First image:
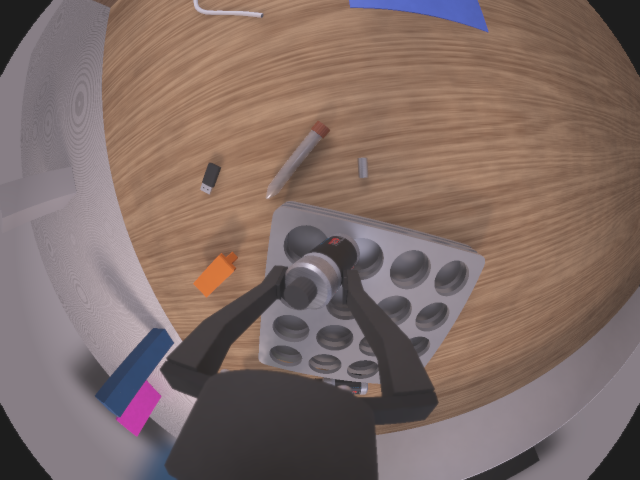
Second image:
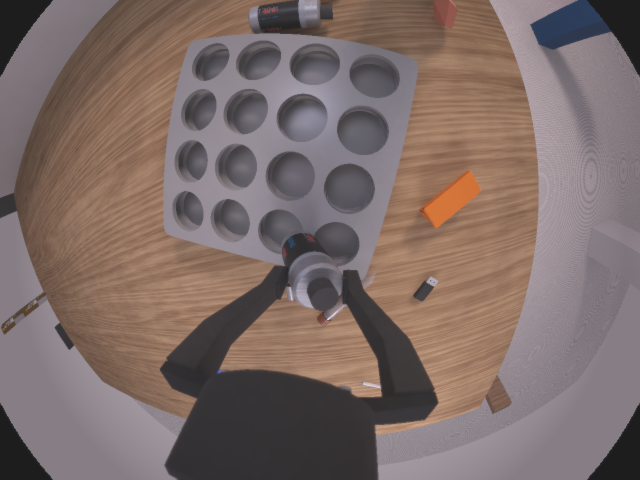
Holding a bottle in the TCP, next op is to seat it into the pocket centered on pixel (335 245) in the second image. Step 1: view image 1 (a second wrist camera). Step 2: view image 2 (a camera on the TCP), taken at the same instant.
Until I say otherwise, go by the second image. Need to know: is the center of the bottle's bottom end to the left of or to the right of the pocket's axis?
Left
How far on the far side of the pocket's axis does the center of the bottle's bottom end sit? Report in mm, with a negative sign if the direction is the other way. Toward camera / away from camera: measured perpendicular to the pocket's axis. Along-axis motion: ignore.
7.7
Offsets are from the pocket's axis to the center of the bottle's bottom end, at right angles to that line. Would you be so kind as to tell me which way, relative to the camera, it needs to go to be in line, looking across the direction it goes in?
Toward the camera
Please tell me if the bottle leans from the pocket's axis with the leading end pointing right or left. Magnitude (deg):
Left, 19.4°
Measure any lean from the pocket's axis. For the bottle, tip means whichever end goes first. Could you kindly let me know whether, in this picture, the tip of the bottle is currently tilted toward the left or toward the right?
The tip is tilted toward the left.
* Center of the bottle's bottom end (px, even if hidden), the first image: (342, 250)
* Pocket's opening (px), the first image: (306, 247)
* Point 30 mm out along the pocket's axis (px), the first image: (301, 261)
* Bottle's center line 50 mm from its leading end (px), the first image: (318, 274)
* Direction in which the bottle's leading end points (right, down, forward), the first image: [0.41, -0.29, 0.86]
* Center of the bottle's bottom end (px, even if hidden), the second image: (299, 247)
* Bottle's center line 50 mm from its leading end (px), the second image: (312, 273)
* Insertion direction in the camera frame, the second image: [0.08, -0.34, 0.94]
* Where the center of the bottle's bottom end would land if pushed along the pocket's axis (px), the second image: (300, 244)
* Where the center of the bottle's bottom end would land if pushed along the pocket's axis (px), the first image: (341, 248)
